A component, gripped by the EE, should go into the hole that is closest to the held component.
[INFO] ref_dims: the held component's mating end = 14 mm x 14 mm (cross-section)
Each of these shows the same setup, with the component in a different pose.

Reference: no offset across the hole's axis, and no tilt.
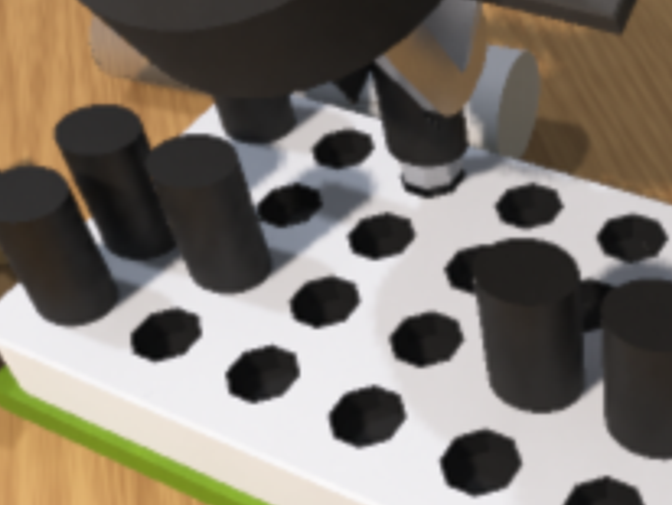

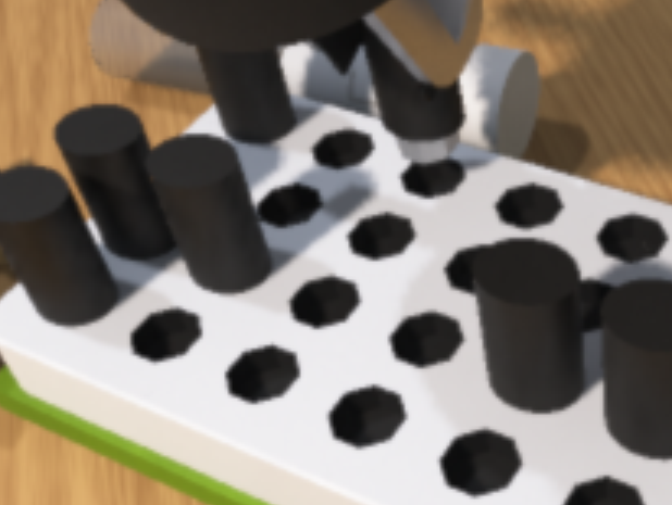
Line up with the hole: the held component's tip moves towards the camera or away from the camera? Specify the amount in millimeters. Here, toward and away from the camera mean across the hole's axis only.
0.2 mm away

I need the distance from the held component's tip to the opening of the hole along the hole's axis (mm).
9.9
